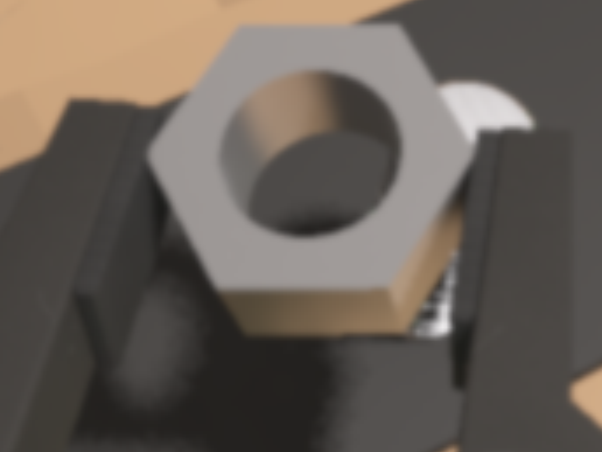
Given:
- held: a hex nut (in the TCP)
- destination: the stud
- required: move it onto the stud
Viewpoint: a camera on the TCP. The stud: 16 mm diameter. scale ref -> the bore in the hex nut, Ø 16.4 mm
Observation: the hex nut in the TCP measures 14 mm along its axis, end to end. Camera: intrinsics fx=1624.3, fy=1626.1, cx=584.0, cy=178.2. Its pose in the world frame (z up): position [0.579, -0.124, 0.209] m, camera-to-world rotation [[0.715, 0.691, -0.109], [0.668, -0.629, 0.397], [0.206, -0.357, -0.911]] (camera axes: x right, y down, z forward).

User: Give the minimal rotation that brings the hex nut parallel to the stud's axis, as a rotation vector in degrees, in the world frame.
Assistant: [-7, 9, 0]
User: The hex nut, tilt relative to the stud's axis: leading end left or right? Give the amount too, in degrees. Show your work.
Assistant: Leading end at [332, 207]
10 mm back along its center line: [316, 167]
If it were straight, that would be at [339, 170]
The difference has a component of 22.3 px left
At about 11.05 px/mm, that's 22.3 / 11.05 = 2.0 mm
Its back end leans asin(2.0 / 10) = 12° that way, so its leading end points right
Answer: right, 12 degrees
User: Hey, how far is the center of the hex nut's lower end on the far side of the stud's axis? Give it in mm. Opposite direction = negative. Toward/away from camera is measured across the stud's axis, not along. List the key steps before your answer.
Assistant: Leading end at [332, 207], stud at [469, 147]
Gap along the axis ≈ 5.4 mm
Pushed straight on, it lands at [328, 226]
Its miss has a component of 114.6 px toward the camera
Scale that way ≈ 9.13 px/mm
Offset = 114.6 / 9.13 = 12.6 mm
Answer: -12.6
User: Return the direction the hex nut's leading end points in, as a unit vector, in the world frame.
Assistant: [0.16, 0.12, -0.98]
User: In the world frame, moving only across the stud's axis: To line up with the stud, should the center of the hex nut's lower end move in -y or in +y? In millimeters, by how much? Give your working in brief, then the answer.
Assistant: Move right ≈ 11.5 mm, along [0.86, 0.51, 0.00]
Move away from the camera ≈ 12.6 mm, along [-0.51, 0.86, 0.00]
y: 11.5 × 0.51 + 12.6 × 0.86 = 16.7 mm
Answer: +y, 16.7 mm
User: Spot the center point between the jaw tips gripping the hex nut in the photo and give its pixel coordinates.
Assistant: [324, 154]
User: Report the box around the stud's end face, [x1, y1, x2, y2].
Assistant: [400, 83, 537, 212]
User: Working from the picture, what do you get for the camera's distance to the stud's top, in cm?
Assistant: 16.9 cm
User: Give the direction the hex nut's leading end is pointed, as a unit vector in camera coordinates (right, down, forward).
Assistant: [0.00, 0.38, 0.92]
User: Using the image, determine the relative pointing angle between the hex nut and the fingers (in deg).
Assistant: 69 degrees
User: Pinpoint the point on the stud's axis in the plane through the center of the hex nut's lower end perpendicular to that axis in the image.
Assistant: [477, 127]
